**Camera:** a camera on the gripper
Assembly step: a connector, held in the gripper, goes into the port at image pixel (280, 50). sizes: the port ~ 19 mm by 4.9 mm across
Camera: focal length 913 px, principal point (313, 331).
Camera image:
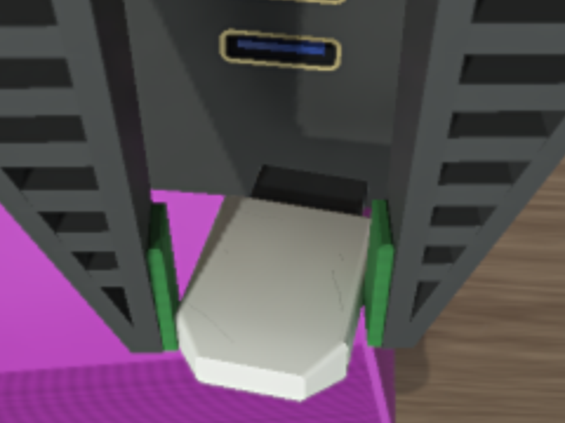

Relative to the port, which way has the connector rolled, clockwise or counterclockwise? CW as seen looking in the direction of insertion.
counterclockwise
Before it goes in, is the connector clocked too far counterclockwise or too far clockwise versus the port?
counterclockwise
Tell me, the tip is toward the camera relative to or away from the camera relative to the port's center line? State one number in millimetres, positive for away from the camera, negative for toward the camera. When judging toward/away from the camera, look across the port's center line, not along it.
+12.6
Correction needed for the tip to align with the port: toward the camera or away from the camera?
toward
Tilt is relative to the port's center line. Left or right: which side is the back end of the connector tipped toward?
Left
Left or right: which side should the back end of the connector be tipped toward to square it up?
Right
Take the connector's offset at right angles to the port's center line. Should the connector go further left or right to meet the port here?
left
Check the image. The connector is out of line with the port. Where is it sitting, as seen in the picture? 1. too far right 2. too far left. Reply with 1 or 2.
1
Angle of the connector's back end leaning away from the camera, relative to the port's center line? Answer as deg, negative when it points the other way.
-1
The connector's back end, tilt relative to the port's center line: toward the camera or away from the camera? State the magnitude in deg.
toward, 1°
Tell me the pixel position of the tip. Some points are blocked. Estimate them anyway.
(314, 181)
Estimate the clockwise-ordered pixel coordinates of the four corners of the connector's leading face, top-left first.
(261, 163), (369, 180), (367, 200), (261, 182)
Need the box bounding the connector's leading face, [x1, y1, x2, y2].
[261, 163, 369, 200]
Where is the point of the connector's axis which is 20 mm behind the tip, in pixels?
(287, 264)
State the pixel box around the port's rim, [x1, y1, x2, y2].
[224, 33, 336, 66]
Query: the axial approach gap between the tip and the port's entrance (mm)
17.8 mm
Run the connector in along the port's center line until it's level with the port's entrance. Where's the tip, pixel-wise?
(319, 114)
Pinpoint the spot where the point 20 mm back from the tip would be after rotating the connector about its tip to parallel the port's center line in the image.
(308, 270)
